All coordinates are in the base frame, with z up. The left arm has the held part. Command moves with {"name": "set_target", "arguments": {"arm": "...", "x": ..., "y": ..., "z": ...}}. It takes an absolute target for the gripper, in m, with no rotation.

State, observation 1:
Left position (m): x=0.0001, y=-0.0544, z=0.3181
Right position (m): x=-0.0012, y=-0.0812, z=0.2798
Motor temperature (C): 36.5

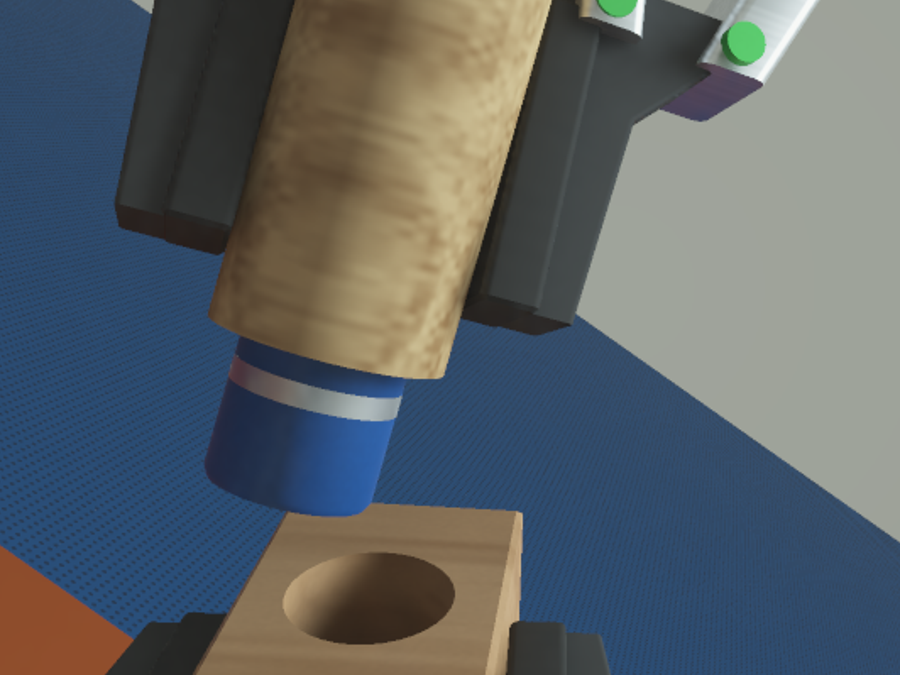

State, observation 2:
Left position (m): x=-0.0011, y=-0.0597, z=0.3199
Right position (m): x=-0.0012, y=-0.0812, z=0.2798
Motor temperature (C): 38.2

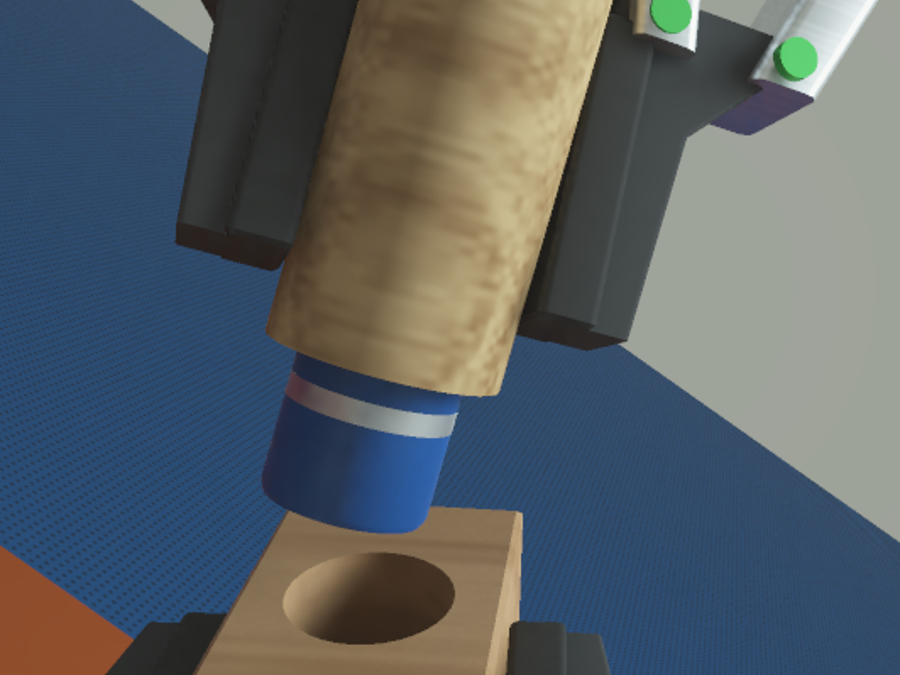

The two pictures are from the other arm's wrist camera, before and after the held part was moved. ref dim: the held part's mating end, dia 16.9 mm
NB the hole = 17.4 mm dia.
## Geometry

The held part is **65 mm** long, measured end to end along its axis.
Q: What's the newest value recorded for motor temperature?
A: 38.2 C
